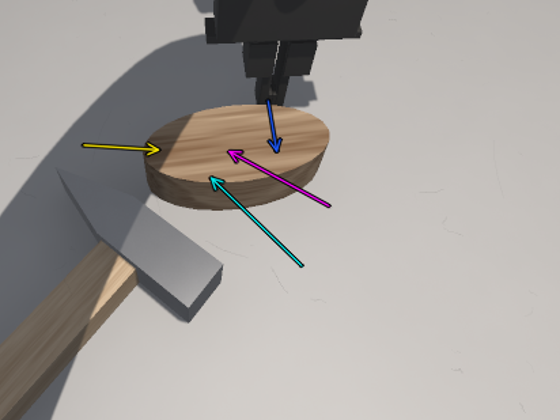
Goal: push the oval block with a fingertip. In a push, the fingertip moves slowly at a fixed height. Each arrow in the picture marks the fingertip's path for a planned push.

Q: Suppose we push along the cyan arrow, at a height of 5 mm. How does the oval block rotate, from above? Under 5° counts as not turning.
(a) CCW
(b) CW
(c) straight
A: b
